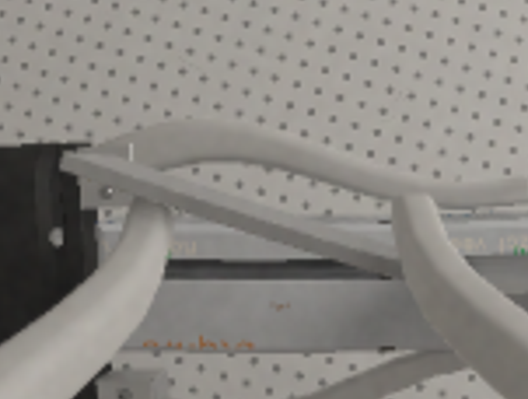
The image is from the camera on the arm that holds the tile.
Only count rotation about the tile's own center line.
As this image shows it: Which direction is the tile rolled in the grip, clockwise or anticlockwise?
clockwise
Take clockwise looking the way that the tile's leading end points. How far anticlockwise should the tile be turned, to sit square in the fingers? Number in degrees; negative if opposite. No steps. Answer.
18.0
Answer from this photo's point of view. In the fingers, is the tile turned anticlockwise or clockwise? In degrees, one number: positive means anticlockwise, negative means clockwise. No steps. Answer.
-18.0
